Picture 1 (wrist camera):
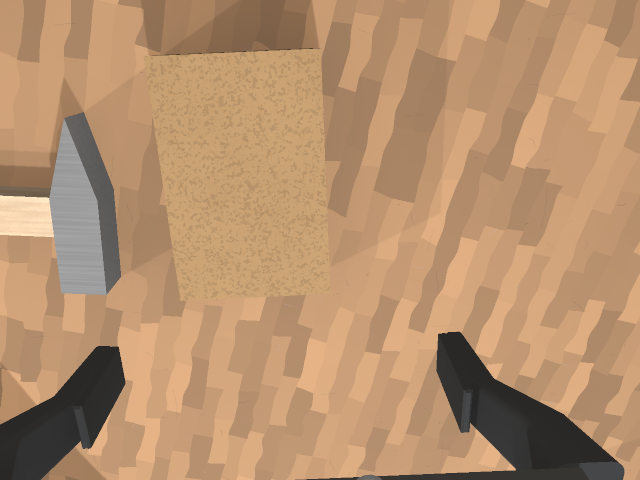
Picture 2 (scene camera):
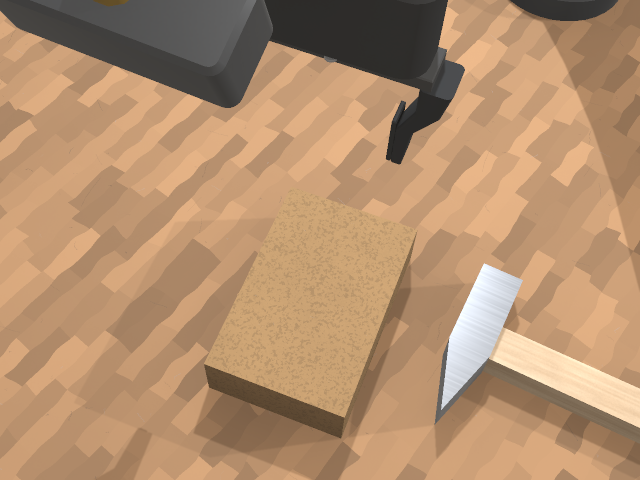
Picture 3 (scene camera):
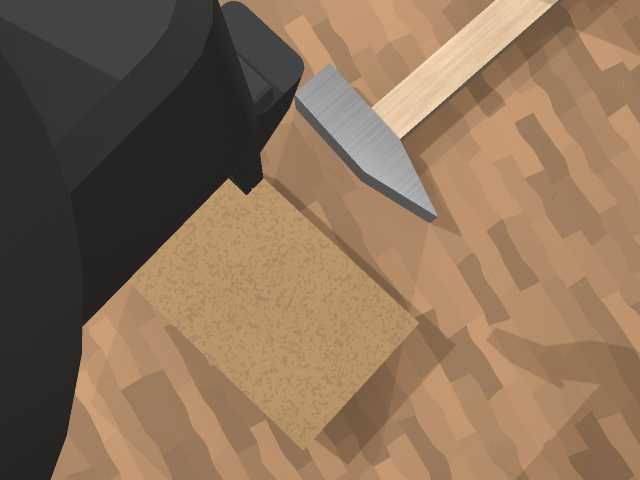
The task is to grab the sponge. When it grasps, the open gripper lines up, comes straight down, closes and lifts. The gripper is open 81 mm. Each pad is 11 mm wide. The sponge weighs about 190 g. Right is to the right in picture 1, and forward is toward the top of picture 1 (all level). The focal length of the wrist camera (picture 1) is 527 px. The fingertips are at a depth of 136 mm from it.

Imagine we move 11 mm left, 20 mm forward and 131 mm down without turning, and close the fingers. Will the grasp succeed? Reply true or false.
false

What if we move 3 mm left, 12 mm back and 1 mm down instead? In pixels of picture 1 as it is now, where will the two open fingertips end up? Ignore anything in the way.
[119, 400] and [420, 388]

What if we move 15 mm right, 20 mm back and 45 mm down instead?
[215, 338] and [444, 329]

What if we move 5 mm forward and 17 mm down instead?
[140, 316] and [424, 304]

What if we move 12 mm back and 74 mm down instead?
[187, 283] and [391, 275]

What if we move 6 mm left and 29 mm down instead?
[132, 311] and [394, 301]

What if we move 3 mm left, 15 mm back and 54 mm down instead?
[169, 315] and [391, 306]

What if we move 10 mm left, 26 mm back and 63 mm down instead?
[159, 329] and [369, 320]
